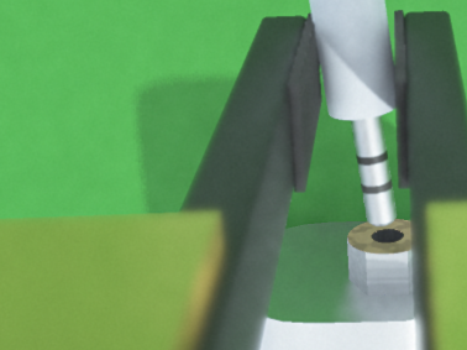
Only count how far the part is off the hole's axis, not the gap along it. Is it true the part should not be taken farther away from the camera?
No
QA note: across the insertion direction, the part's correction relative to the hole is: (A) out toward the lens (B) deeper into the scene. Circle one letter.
B
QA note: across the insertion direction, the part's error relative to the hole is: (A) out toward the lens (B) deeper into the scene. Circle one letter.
A
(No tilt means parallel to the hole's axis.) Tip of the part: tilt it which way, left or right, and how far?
6° to the left
